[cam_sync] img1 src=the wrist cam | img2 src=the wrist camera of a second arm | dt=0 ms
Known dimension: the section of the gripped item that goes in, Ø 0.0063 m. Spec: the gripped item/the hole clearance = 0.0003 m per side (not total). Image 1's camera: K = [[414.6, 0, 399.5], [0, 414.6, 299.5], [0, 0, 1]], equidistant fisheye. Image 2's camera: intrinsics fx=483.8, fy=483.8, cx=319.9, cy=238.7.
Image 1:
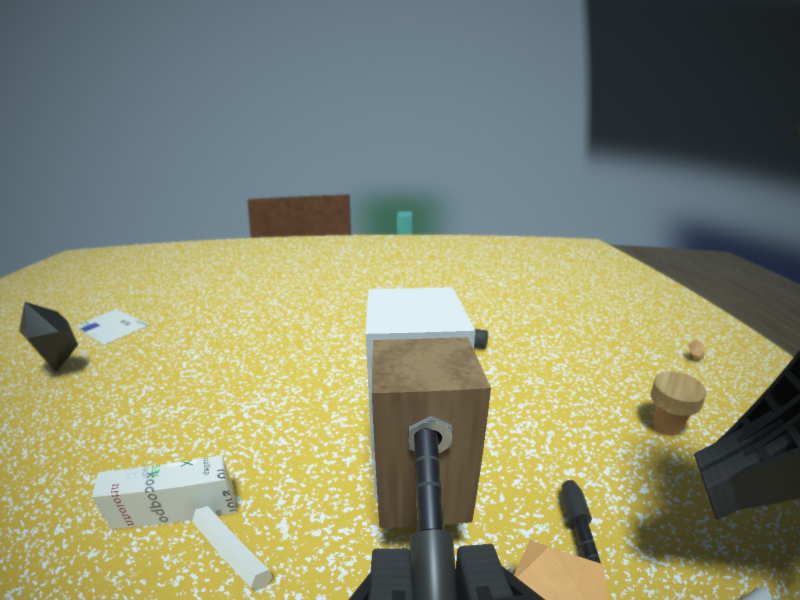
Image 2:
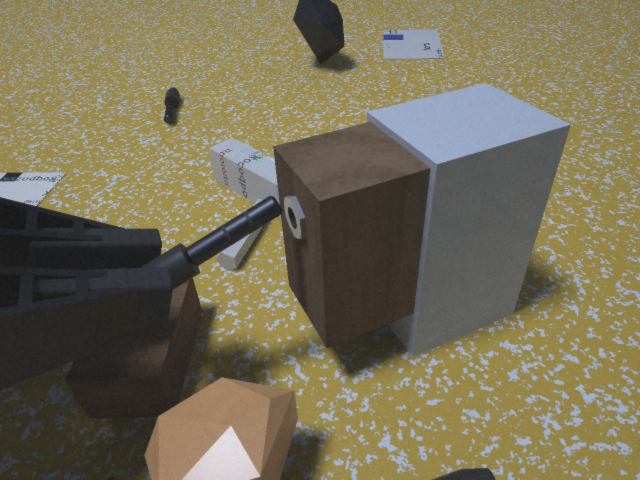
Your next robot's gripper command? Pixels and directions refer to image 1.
Tilt the gripped item's back end 5° right and 20° towards the camera, pivoting on its tip. Move the gripped item 1.1 mm right and 5.4 mm away from the camera. Then guide it straight in.
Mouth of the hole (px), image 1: (430, 439)
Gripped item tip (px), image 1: (425, 432)
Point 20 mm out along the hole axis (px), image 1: (439, 487)
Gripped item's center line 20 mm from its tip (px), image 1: (429, 498)
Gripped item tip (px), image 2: (278, 203)
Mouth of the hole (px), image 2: (292, 218)
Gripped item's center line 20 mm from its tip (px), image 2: (219, 239)
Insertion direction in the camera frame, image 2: [0.91, -0.29, 0.30]
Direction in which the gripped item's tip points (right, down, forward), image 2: [0.85, -0.53, 0.04]
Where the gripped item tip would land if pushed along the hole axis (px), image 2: (288, 200)
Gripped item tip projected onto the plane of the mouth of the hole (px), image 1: (424, 425)

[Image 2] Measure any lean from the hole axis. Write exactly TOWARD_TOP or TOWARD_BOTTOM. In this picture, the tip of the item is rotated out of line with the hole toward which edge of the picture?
TOWARD_TOP

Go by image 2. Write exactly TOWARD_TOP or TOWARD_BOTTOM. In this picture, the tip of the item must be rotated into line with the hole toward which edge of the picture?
TOWARD_BOTTOM

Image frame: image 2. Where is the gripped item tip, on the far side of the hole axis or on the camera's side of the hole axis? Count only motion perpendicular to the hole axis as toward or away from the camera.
Camera's side

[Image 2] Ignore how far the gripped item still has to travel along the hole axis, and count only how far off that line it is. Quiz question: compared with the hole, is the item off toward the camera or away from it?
Toward it
